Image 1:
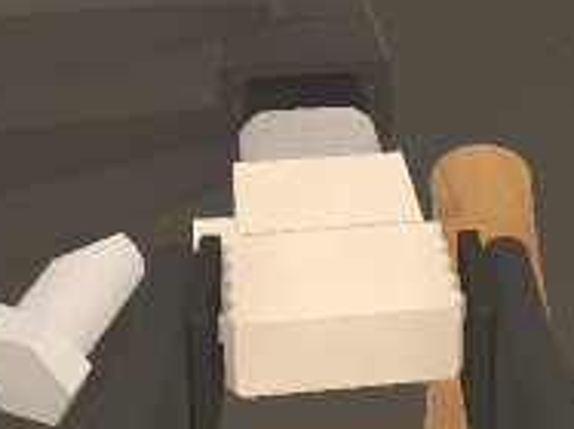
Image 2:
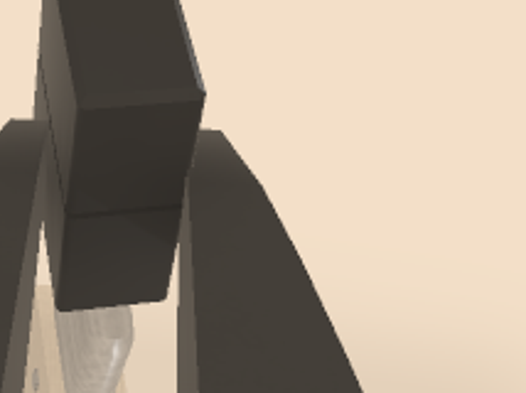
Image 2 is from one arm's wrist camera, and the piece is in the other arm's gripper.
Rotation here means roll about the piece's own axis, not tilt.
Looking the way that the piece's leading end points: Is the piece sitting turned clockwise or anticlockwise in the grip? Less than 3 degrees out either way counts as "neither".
neither
